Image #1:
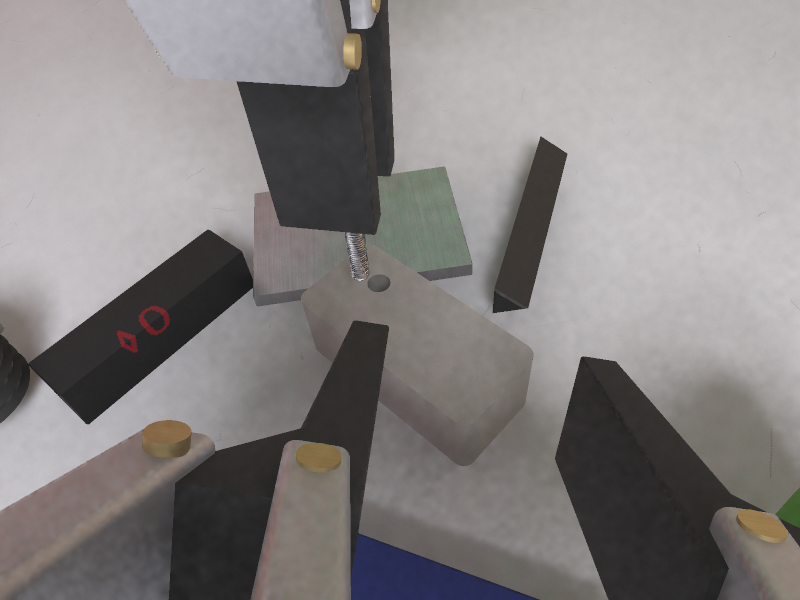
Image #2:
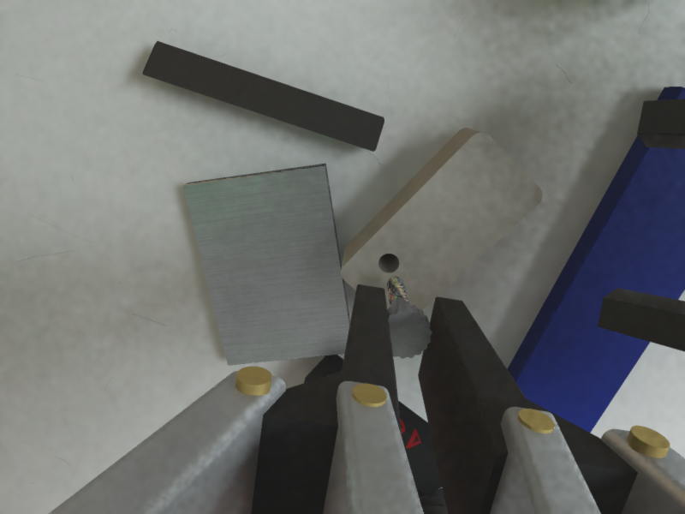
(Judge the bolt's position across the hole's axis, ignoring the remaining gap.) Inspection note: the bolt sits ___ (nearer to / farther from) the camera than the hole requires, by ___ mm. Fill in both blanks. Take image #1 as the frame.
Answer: Nearer to, 1 mm

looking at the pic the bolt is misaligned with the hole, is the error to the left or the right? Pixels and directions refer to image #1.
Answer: to the left

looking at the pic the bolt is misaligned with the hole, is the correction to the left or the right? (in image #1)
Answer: to the right

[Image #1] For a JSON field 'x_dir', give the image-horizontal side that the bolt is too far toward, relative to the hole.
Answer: left
